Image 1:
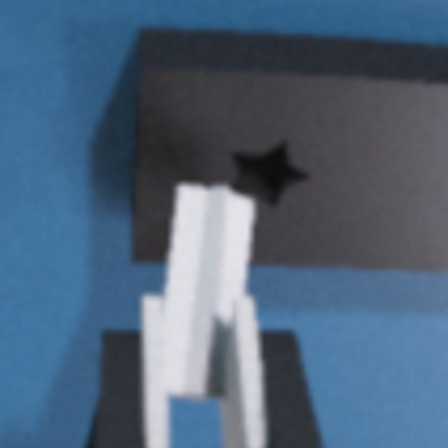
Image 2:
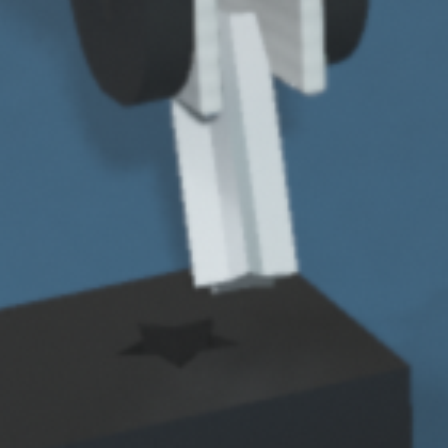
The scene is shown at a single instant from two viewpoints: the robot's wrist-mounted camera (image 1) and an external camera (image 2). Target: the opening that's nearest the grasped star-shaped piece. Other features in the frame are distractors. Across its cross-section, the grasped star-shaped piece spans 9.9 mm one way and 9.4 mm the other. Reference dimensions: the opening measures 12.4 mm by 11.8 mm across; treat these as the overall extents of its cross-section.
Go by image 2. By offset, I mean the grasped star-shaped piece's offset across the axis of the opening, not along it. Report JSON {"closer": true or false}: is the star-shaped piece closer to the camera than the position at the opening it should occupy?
{"closer": false}
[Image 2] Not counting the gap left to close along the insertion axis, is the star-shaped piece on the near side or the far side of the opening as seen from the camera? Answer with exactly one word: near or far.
far
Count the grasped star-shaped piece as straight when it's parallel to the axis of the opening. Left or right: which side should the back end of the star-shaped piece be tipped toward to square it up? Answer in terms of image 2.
Right
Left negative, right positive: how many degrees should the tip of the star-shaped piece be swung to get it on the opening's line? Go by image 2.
-4°
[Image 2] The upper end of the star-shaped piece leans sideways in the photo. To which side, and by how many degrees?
Left, 4°
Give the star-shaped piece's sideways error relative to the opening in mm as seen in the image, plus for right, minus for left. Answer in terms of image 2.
+7.0 mm
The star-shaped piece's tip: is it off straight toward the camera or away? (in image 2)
Toward, by 33°.
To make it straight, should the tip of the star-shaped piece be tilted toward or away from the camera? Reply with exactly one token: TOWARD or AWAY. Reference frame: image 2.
AWAY
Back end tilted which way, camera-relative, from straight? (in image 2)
Away from the camera.
